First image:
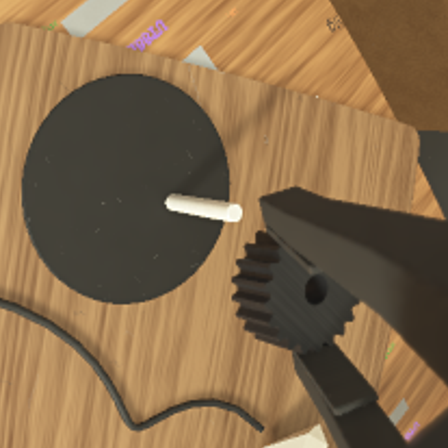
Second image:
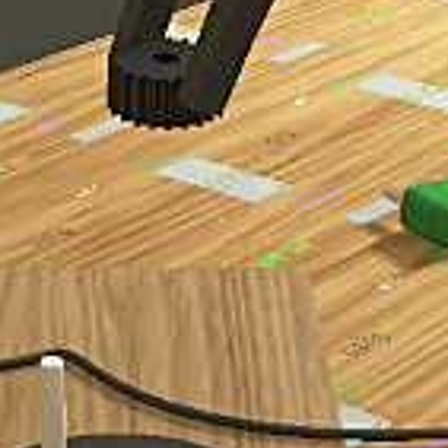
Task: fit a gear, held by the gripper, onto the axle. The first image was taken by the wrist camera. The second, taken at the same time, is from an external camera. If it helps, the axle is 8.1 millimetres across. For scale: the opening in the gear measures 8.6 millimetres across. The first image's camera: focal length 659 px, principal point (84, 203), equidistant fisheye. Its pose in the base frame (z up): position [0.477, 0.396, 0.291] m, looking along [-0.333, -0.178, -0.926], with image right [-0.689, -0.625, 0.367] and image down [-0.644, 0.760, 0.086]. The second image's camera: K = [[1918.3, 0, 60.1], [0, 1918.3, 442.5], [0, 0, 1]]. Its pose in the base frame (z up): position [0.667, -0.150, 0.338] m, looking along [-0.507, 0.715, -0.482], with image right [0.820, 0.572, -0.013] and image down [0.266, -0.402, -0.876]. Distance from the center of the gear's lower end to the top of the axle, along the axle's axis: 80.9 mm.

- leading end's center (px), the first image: (281, 283)
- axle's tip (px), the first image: (235, 212)
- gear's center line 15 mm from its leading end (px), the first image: (313, 289)
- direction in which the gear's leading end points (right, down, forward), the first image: [-0.35, -0.01, 0.94]
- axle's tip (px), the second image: (51, 361)
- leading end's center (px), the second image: (163, 107)
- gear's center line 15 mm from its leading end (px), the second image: (165, 62)
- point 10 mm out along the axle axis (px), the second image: (50, 333)
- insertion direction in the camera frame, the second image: [0.01, 0.88, 0.48]
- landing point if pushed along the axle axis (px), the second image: (160, 338)
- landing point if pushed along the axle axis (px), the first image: (156, 245)

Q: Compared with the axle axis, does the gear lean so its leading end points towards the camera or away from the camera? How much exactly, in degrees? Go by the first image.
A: away, 2 degrees

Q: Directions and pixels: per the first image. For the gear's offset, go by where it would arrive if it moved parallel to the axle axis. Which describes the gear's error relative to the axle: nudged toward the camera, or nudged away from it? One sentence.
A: It's nudged toward the camera.

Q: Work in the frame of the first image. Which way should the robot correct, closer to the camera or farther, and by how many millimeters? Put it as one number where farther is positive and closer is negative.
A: +34.5 mm

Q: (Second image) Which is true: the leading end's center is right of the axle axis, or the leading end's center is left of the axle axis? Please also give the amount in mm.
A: right, 36.3 mm

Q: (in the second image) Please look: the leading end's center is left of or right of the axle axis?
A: right

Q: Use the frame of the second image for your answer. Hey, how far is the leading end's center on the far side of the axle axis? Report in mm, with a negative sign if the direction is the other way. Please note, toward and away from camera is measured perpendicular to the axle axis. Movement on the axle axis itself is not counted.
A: 17.0

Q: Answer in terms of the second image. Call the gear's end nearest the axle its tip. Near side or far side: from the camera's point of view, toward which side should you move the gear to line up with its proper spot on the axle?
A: Near side
